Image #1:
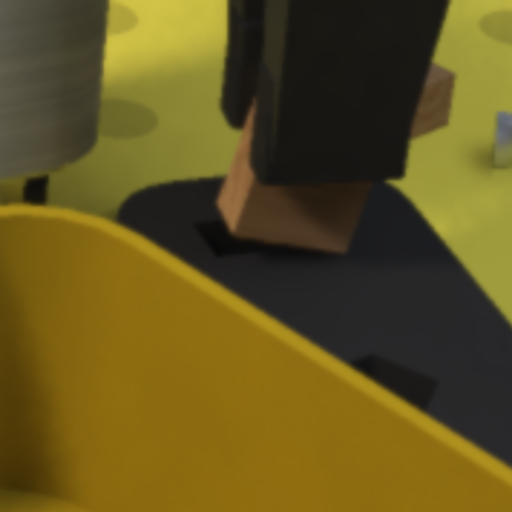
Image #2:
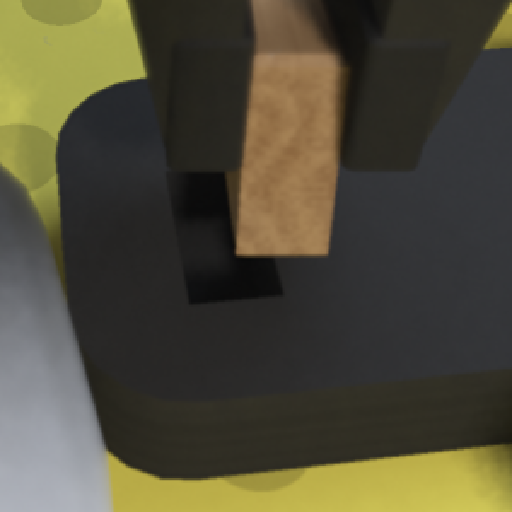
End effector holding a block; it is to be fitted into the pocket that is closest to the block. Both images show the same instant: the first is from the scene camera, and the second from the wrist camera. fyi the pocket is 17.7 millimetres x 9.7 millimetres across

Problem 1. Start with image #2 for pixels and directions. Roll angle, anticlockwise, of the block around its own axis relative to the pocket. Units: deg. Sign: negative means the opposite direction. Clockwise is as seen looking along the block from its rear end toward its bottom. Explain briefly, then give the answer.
Across its bottom, its midline runs from (236, 207) to (305, 207)
Matched to the pocket, that would run from (237, 209) to (305, 204)
So it's rolled about 7° clockwise
=> -7
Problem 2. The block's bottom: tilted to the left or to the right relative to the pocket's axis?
right
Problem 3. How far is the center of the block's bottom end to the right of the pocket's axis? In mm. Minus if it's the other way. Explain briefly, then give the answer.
Bottom at (271, 207), pocket at (221, 229)
Gap along the axis ≈ 3.0 mm
Pushed straight in, it lands at (268, 224)
Its miss has a component of 46.6 px to the right
Scale that way ≈ 9.46 px/mm
Offset = 46.6 / 9.46 = 4.9 mm
=> 4.9
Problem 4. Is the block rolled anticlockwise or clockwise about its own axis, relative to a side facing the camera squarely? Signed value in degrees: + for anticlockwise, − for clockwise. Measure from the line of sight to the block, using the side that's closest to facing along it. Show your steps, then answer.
Across its bottom, its midline runs from (236, 207) to (305, 207)
Square to the camera, that would run from (236, 203) to (306, 210)
So it's rolled about 9° anticlockwise
=> 9
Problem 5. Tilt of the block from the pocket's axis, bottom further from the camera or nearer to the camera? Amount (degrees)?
nearer, 13 degrees
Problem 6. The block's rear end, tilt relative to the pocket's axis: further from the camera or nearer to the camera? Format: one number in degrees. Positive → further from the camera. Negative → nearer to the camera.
13
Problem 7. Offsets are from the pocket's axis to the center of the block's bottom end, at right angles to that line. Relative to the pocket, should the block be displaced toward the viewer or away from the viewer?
Toward the viewer
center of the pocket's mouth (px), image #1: (263, 233)
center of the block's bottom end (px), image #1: (279, 232)
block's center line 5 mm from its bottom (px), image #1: (291, 201)
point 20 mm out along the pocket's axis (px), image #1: (278, 105)
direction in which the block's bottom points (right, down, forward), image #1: [-0.27, 0.78, 0.57]
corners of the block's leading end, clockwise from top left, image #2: (230, 164), (295, 164), (317, 255), (243, 255)
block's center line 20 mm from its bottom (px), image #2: (284, 39)
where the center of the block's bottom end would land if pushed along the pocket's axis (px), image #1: (277, 251)
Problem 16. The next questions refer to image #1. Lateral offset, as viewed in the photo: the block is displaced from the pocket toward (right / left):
Right
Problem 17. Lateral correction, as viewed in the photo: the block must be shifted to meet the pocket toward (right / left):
Left
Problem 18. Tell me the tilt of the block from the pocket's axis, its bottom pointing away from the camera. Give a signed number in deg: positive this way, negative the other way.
-4
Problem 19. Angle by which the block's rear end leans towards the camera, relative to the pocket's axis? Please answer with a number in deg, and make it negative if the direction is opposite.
-4
